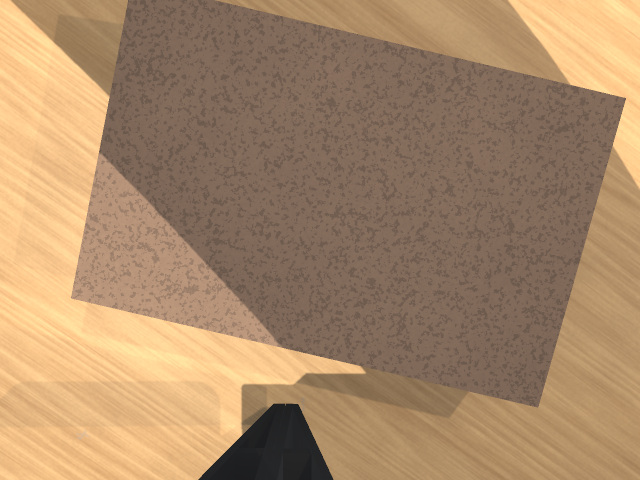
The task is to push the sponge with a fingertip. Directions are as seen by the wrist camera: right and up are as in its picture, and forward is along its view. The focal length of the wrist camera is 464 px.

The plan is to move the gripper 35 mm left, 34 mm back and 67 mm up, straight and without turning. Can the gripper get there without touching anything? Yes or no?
No
